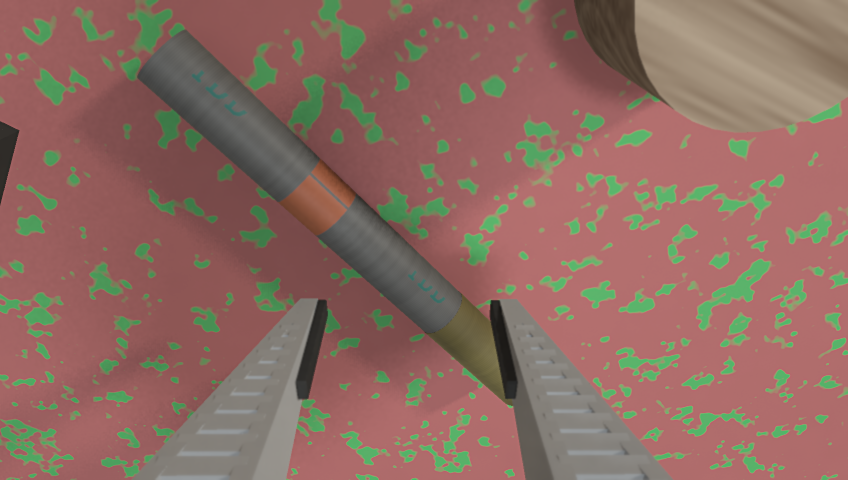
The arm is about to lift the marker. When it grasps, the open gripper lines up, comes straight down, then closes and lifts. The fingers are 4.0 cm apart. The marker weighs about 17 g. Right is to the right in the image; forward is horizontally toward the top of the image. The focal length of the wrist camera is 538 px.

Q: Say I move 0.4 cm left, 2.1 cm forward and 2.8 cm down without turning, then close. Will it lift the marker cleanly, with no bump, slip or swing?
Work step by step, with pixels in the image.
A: Open fingertips: (322, 181) and (469, 181)
Their height above the table: 0.3 cm
Way in: a finger hits the marker at (308, 206).
Answer: No

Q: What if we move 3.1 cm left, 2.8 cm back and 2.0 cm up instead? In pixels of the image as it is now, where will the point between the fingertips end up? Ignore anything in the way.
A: (280, 452)

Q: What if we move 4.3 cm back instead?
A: (410, 428)

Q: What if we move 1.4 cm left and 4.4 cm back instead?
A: (360, 430)

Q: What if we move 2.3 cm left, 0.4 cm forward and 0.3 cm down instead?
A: (314, 286)
